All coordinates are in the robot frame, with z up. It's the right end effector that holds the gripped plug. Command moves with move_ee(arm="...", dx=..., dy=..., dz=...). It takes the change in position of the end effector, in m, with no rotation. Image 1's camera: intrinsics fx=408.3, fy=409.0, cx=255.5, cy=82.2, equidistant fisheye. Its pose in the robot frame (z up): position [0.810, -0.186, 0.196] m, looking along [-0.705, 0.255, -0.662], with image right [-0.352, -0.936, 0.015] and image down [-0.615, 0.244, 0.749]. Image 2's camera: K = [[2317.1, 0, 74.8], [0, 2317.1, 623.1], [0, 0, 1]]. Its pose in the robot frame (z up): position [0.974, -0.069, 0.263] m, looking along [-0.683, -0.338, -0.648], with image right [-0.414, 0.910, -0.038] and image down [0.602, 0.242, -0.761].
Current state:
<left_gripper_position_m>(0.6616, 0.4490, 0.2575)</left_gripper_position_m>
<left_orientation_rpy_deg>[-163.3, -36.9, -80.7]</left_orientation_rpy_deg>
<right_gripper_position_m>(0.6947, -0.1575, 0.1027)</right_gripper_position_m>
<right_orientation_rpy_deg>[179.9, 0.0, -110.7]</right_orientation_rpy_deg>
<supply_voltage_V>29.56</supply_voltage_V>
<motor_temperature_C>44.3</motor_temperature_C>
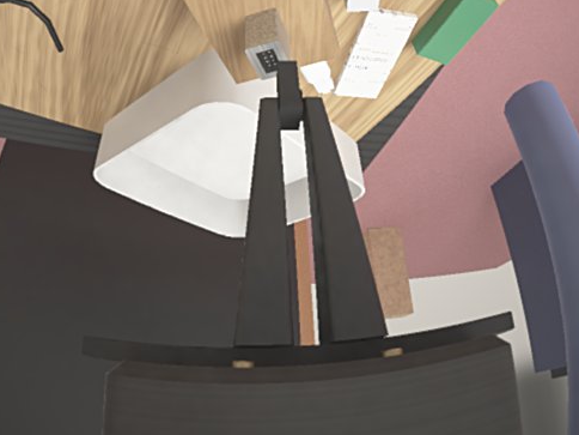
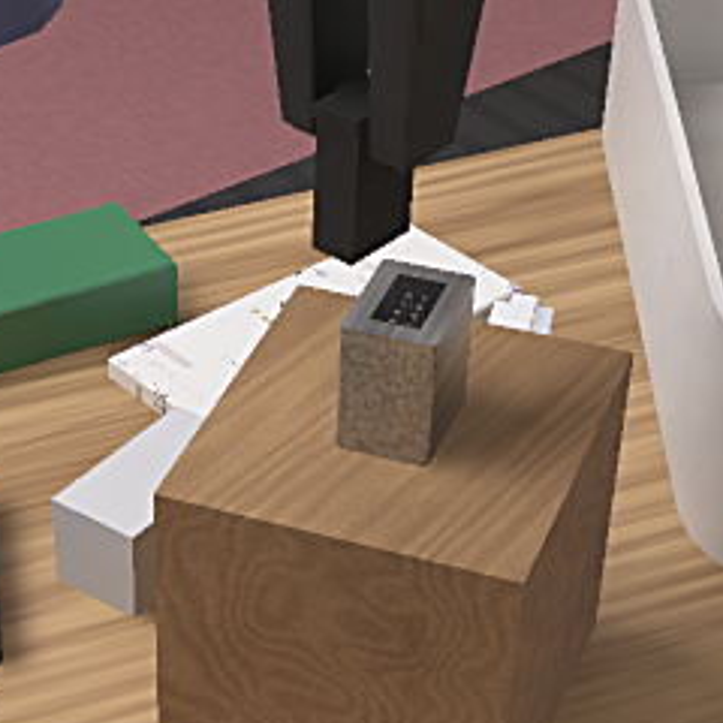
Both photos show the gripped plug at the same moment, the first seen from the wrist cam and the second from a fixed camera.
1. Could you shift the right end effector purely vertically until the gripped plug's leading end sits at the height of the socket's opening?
move_ee(arm="right", dx=0.0000, dy=0.0000, dz=-0.0096)
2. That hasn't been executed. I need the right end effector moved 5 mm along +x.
move_ee(arm="right", dx=0.0050, dy=0.0000, dz=0.0000)
